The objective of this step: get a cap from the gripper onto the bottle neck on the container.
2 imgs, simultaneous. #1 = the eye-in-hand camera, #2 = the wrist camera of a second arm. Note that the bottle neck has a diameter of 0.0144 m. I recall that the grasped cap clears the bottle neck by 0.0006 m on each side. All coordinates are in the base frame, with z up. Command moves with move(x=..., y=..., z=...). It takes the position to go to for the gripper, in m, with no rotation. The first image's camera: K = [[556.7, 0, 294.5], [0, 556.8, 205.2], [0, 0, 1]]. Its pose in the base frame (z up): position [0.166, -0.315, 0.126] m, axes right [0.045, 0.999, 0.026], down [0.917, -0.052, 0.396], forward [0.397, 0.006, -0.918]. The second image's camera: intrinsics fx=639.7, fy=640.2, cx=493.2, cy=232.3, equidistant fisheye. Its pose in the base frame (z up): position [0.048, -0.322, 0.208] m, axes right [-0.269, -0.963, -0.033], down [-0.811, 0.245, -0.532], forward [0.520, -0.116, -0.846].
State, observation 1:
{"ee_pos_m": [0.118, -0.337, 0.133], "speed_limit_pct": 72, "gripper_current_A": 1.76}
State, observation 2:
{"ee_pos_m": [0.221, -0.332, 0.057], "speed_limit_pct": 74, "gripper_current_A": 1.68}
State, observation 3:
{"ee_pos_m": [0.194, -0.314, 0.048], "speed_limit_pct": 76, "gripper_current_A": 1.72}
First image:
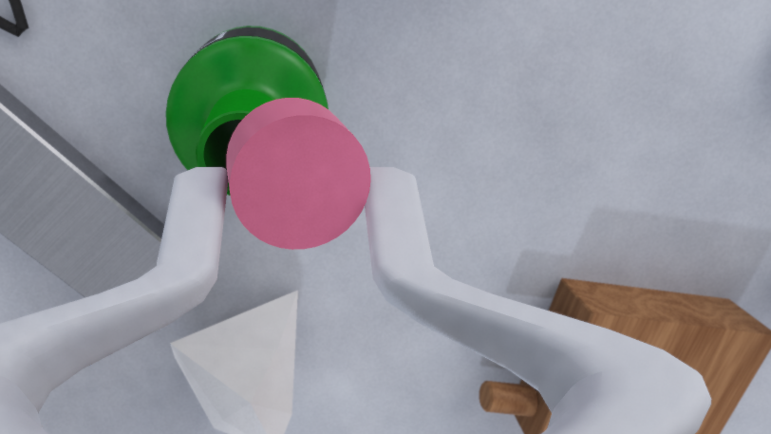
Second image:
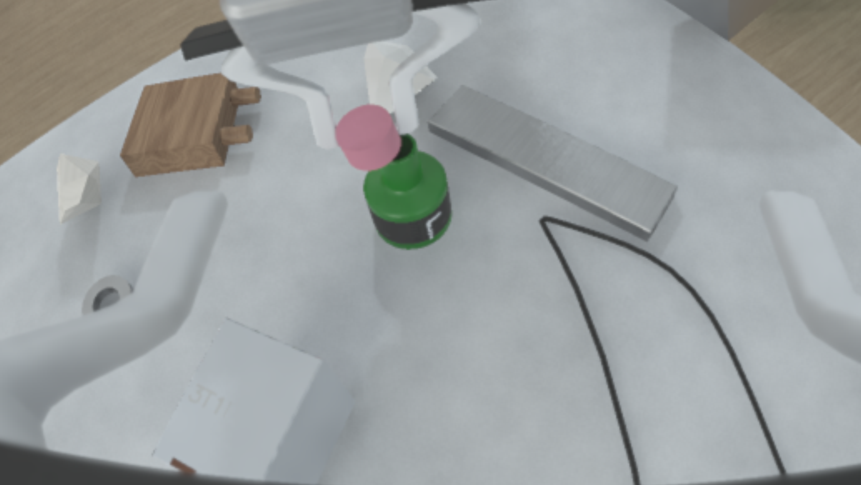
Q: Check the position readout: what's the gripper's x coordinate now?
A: 0.194

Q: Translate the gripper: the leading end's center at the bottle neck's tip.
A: move(x=0.194, y=-0.322, z=0.046)
